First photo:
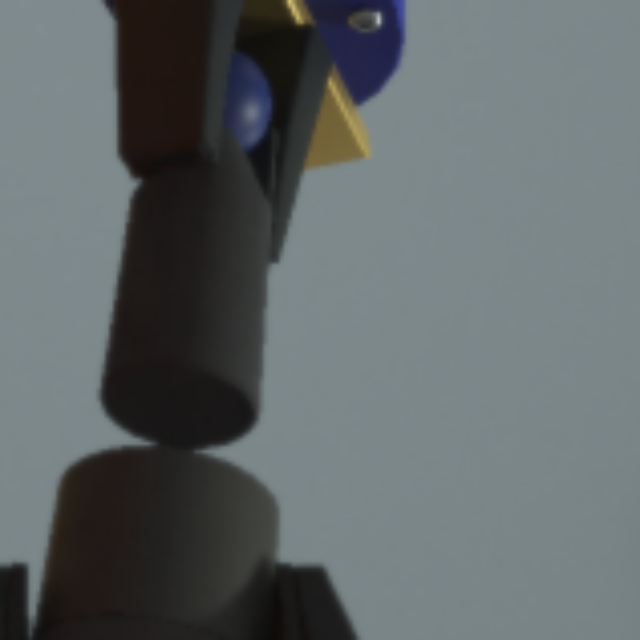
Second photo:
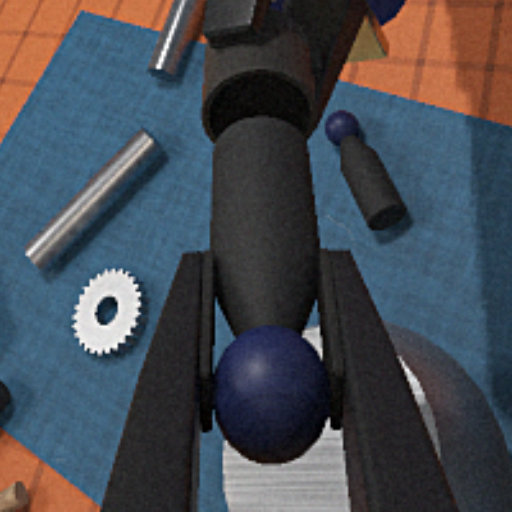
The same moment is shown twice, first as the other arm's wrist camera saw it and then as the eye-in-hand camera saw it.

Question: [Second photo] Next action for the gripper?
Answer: It's lined up and straight, so push it straight in.
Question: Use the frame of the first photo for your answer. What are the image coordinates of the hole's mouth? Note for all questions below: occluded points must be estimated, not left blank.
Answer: (168, 501)
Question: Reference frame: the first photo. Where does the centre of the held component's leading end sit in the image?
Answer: (178, 409)
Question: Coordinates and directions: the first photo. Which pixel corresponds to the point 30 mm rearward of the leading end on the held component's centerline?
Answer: (200, 208)
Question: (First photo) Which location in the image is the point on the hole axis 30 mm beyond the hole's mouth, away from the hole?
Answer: (192, 278)
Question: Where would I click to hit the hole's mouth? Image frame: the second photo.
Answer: (259, 116)
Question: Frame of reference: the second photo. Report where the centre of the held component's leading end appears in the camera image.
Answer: (260, 153)
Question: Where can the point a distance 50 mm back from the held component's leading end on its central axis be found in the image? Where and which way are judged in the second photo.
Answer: (271, 397)
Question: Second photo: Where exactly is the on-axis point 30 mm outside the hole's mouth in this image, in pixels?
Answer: (264, 226)
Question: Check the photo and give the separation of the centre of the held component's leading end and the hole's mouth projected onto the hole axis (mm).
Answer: 11.3 mm
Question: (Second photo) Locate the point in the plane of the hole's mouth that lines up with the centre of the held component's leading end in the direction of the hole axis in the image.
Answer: (259, 116)
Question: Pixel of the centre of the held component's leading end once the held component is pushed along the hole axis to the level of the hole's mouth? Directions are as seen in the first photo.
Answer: (168, 501)
